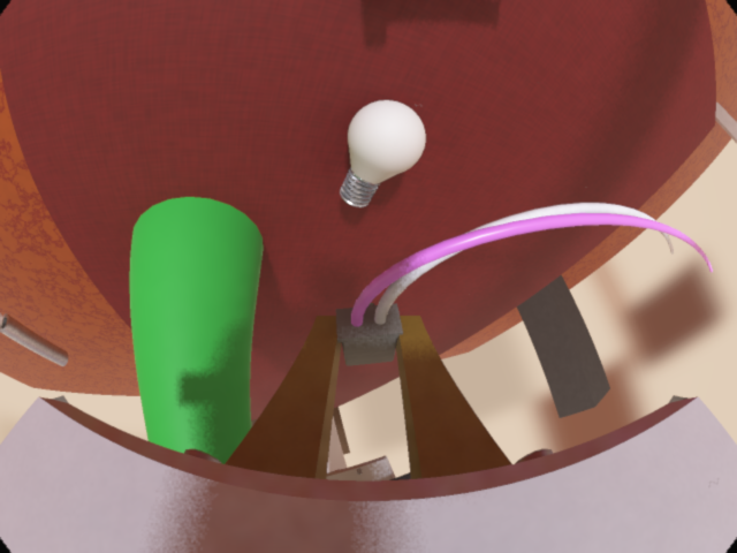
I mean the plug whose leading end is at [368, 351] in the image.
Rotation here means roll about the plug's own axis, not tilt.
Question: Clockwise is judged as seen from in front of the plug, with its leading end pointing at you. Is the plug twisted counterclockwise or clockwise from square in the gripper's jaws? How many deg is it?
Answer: Clockwise, 6 degrees
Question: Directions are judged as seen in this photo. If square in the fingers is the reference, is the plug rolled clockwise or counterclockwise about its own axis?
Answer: Counterclockwise
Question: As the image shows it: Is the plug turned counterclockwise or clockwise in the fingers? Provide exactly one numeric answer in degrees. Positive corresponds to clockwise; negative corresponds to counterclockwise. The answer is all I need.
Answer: -6
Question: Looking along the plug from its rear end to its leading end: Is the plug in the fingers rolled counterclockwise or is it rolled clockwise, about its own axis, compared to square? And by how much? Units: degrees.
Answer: Counterclockwise, 6 degrees
